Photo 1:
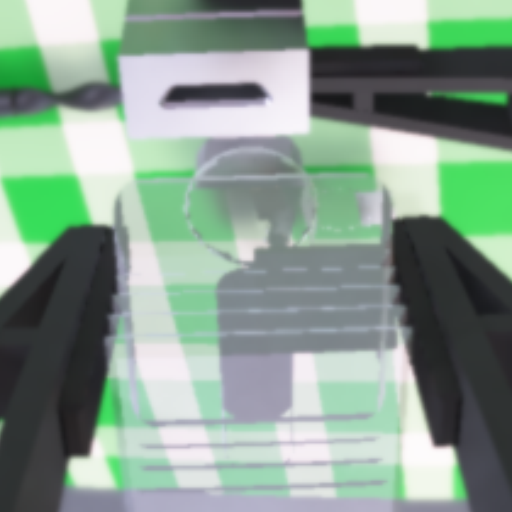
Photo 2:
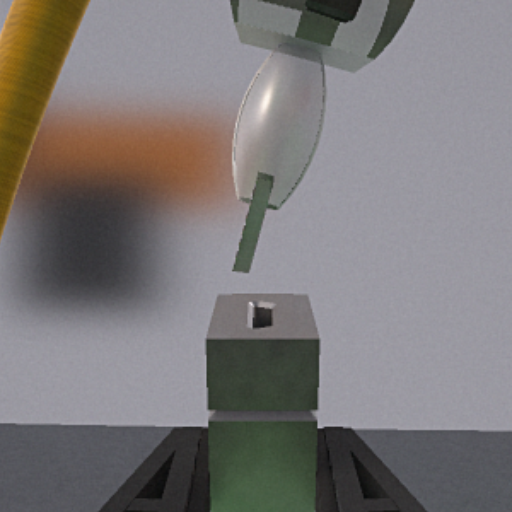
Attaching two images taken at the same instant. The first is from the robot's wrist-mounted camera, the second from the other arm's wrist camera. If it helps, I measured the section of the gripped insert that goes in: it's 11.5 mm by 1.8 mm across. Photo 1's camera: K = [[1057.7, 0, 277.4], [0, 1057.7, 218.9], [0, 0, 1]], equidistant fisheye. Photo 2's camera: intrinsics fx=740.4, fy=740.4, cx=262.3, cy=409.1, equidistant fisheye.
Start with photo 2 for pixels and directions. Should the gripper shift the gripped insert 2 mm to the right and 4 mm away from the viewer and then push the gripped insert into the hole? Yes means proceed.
No. Tilt the gripped insert's rear end 14.9° to the left, pivoting on its tip. Then make that move, and push it straight in.
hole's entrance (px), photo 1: (215, 95)
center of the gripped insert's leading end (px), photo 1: (248, 143)
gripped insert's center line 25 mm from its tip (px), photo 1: (252, 248)
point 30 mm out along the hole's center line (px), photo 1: (213, 277)
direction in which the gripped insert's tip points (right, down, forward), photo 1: [-0.04, -0.44, 0.90]
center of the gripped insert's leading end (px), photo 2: (242, 263)
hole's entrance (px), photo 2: (262, 313)
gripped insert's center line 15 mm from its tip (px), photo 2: (278, 130)
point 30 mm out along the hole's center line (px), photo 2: (262, 50)
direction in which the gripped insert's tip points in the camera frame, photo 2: [-0.26, 0.90, 0.36]
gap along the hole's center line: 7 mm
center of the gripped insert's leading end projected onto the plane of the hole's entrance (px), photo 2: (242, 321)
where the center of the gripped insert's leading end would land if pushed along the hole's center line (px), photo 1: (247, 110)
